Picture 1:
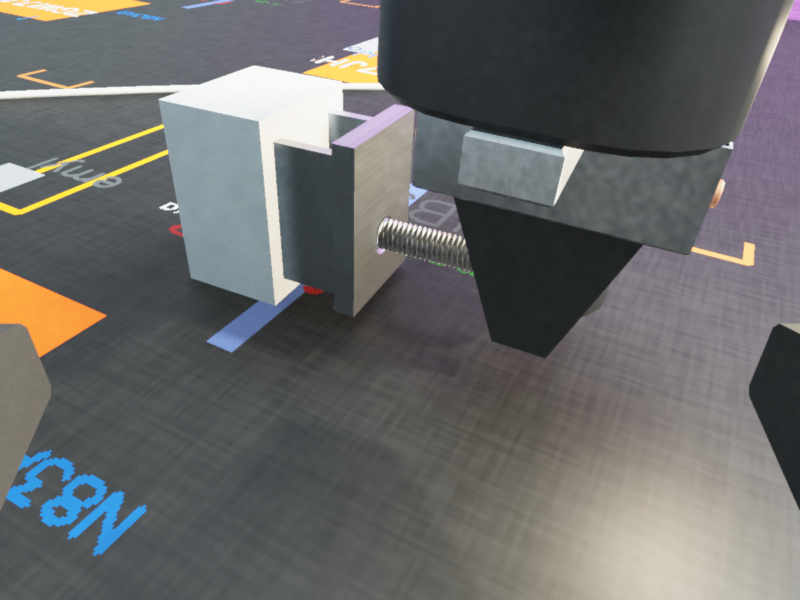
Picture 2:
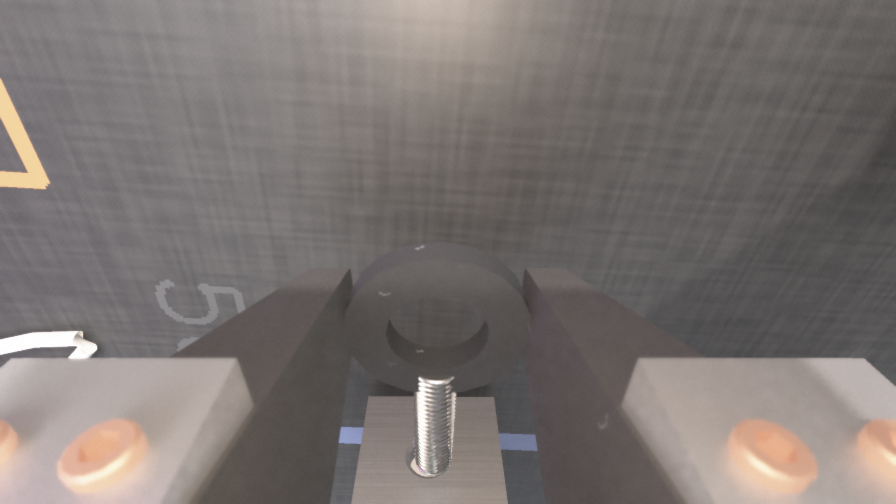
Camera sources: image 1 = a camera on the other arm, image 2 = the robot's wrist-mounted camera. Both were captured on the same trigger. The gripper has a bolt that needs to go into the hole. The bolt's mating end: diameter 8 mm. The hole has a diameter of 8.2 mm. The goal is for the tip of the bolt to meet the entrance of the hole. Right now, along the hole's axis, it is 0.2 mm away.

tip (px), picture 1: (383, 233)
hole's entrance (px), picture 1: (384, 234)
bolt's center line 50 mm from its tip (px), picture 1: (586, 284)
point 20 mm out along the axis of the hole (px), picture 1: (459, 254)
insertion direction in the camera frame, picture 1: [-0.91, -0.27, 0.31]
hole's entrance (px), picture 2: (428, 455)
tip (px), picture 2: (433, 458)
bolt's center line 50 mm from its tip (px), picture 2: (439, 276)
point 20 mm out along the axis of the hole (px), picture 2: (428, 396)
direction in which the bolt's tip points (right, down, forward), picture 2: [-0.02, 0.82, 0.57]
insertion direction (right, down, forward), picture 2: [-0.01, 0.83, 0.55]
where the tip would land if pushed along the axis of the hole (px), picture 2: (433, 459)
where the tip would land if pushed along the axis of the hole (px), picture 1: (382, 233)

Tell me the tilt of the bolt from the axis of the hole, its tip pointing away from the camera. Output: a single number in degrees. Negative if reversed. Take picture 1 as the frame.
1

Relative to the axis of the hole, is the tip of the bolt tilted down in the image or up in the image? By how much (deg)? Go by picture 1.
down, 1°

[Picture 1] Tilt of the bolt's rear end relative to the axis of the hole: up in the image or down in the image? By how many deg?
up, 1°

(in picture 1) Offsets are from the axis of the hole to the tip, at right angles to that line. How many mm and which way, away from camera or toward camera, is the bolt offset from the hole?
1.4 mm toward the camera.

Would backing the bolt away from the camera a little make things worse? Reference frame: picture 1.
No
